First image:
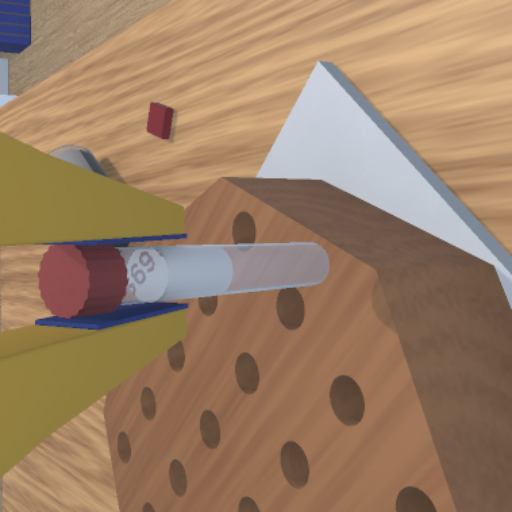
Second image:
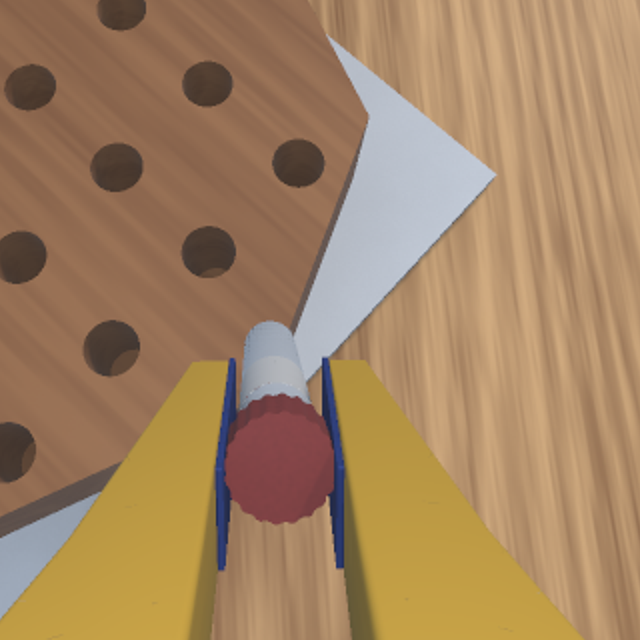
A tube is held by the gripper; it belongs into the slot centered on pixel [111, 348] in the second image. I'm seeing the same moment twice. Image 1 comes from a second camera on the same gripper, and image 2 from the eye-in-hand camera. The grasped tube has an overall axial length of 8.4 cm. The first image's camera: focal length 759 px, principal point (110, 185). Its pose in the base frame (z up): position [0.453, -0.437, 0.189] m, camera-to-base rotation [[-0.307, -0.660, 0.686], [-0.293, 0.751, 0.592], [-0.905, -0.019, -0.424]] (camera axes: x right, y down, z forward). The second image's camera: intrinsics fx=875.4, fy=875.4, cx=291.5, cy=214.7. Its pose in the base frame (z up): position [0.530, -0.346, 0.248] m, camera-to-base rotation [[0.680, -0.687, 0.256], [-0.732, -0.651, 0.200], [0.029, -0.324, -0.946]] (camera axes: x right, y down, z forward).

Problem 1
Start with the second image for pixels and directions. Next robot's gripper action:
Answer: Swing the tube's rear end 20 degrees up in the image, pivoting on its leading end. Shift the tube 36 mm left and 1 mm up in the image. Then slide it straight in.
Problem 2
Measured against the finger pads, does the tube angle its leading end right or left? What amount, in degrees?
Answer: Left, 1 degree
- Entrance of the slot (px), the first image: (346, 400)
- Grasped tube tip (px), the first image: (312, 263)
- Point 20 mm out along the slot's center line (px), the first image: (284, 408)
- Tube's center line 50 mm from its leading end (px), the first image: (187, 271)
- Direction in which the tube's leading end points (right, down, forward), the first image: [0.70, 0.04, 0.71]
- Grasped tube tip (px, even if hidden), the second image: (269, 345)
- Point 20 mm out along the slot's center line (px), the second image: (95, 330)
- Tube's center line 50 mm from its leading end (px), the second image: (274, 400)
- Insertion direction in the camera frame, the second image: [-0.03, 0.32, 0.95]
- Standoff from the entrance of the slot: 12 mm
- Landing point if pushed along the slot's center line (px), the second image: (269, 355)
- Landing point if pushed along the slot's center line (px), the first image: (350, 262)
